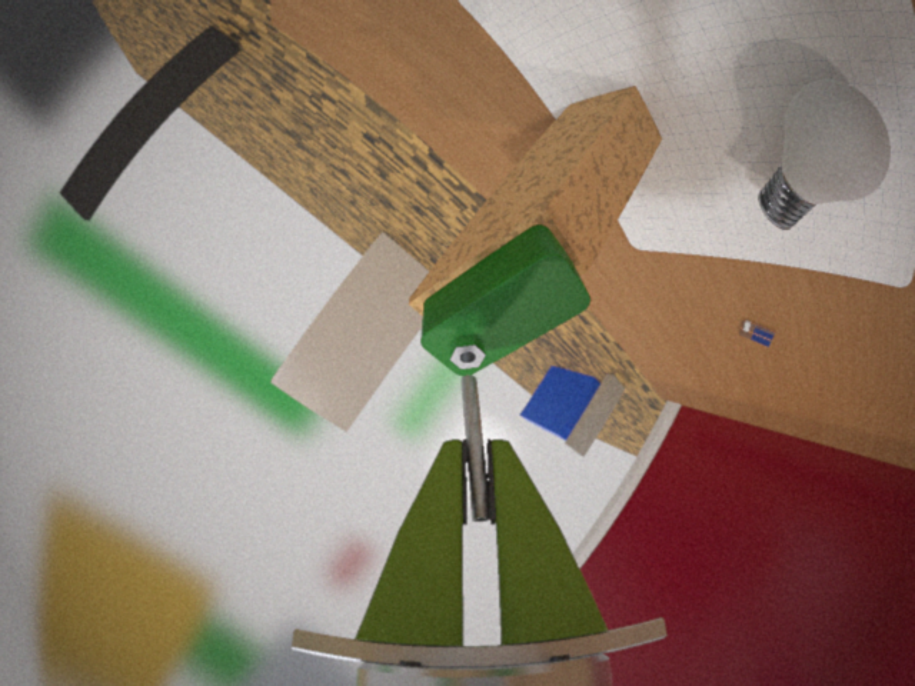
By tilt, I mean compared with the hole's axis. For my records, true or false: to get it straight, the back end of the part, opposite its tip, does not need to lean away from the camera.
True
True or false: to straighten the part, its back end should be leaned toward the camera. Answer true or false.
true
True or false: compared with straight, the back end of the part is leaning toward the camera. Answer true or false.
false
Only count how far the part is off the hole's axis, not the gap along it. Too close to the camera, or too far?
Too far.
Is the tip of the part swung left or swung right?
It's swung left.
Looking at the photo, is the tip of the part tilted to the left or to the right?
To the left.
